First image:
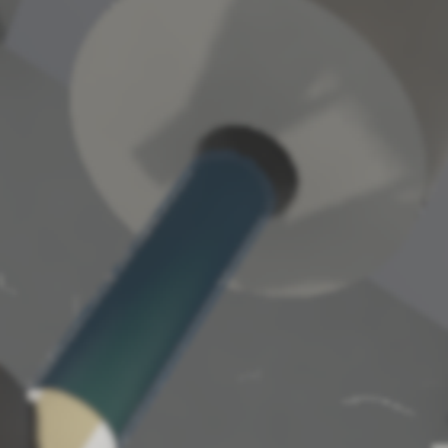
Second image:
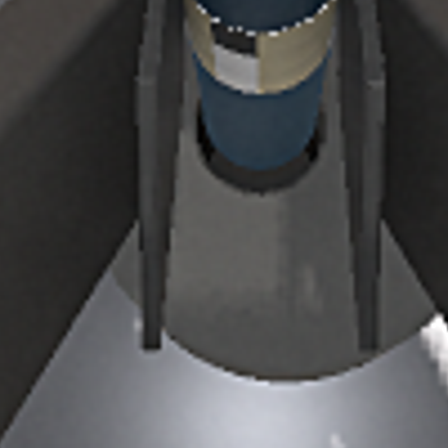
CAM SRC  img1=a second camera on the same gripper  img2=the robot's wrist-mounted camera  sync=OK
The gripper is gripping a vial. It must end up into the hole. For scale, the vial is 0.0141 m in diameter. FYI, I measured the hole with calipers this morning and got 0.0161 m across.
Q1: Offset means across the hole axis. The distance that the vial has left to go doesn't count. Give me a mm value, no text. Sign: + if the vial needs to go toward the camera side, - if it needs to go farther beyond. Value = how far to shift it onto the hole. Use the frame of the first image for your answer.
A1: 1.1
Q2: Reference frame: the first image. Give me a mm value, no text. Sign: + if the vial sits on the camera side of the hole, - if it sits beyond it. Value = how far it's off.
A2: -1.1
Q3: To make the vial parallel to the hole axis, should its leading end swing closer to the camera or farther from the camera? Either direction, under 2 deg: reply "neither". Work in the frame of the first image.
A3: neither
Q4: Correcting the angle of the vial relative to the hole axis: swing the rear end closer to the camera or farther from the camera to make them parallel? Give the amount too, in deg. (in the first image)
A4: 0 deg
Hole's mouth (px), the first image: (245, 173)
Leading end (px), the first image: (231, 187)
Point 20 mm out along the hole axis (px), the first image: (191, 253)
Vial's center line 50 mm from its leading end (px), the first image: (77, 412)
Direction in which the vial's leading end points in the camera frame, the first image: [0.48, -0.62, 0.62]
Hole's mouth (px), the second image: (259, 126)
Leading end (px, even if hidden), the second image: (260, 113)
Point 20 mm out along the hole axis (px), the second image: (259, 98)
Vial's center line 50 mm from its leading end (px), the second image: (261, 28)
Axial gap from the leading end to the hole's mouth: 3.0 mm
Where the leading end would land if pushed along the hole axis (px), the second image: (260, 117)
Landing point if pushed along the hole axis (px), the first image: (239, 176)
